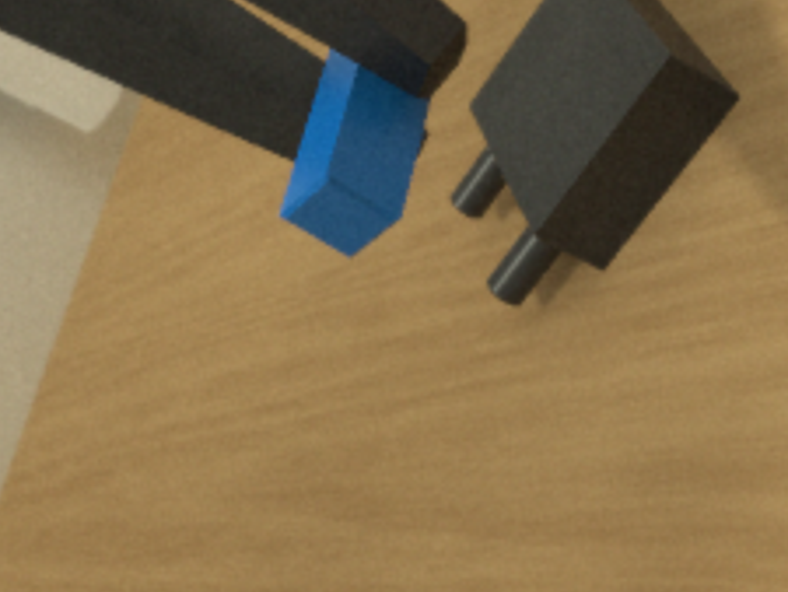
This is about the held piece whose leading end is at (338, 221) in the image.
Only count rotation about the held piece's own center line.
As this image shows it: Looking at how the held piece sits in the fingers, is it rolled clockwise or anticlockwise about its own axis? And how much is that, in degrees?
Clockwise, 20°
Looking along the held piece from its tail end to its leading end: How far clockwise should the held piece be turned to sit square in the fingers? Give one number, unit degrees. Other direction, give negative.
+20
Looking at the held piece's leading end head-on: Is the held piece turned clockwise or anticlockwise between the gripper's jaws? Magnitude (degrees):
Clockwise, 20°
